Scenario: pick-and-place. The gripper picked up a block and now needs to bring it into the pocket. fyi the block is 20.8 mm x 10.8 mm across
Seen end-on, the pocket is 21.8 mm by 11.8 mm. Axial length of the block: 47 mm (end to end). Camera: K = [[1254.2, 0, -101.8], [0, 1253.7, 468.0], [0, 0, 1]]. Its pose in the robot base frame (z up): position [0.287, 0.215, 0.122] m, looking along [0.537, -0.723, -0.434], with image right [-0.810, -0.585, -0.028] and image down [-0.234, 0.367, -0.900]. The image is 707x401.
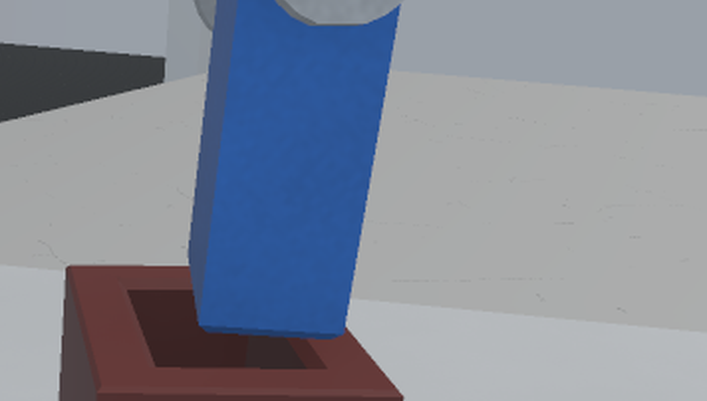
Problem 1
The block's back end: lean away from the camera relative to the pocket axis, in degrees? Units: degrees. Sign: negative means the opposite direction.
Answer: 1
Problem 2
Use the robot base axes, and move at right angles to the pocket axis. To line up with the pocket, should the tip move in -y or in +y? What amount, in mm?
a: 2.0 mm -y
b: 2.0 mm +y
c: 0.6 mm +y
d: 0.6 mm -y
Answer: b
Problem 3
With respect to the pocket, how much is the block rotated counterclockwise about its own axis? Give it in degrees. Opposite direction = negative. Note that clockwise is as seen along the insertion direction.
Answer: -7
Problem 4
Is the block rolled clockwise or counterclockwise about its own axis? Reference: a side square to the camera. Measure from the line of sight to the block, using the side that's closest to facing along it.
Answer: Counterclockwise
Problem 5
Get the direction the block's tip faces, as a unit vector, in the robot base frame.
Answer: [0.03, 0.03, -1.00]
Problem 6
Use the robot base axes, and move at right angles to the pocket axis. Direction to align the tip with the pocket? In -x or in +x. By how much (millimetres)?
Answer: +x, 3.0 mm
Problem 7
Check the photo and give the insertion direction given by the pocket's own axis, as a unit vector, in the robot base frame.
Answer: [0.02, 0.02, -1.00]
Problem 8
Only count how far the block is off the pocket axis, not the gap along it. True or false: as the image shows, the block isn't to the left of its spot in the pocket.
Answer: True
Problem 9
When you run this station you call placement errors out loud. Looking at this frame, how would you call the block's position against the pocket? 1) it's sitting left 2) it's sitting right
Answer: 2
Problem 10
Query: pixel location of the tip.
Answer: [257, 299]
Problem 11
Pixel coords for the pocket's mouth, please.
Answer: [211, 318]
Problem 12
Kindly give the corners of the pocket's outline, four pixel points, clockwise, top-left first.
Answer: [127, 280], [255, 281], [313, 365], [159, 363]
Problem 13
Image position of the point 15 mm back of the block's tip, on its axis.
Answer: [282, 117]
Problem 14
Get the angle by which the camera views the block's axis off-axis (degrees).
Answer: 73°
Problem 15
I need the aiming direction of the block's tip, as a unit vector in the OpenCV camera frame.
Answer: [-0.01, 0.91, 0.42]
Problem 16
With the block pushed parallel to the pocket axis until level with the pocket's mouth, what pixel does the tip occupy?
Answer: [254, 319]
